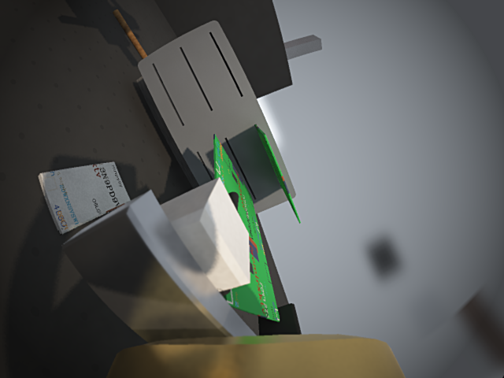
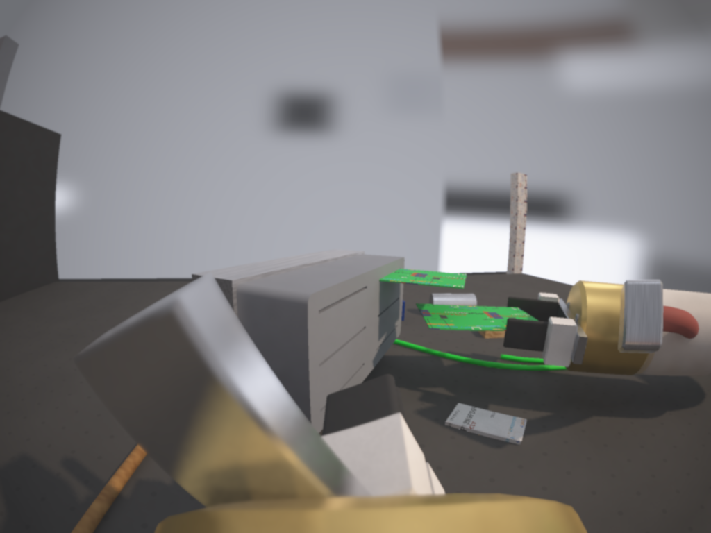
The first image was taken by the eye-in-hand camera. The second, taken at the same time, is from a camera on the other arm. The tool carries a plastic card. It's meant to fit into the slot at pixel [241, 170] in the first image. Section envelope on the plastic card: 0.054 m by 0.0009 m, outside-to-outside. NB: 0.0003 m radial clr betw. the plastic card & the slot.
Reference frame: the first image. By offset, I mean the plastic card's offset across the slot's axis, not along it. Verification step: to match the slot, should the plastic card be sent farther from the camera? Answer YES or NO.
YES
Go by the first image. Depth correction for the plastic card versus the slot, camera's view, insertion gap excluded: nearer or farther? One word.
farther
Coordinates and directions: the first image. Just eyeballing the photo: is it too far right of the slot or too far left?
It's too far left.
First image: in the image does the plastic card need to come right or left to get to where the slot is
right
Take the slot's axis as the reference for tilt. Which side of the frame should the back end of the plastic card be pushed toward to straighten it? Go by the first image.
Left
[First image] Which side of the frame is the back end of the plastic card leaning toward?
Right
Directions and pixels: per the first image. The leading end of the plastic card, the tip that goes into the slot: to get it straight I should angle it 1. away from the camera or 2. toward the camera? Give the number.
1
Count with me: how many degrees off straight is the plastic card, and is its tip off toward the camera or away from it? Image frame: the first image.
19 degrees, toward the camera.
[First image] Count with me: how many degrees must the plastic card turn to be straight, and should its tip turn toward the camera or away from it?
19 degrees, away from the camera.
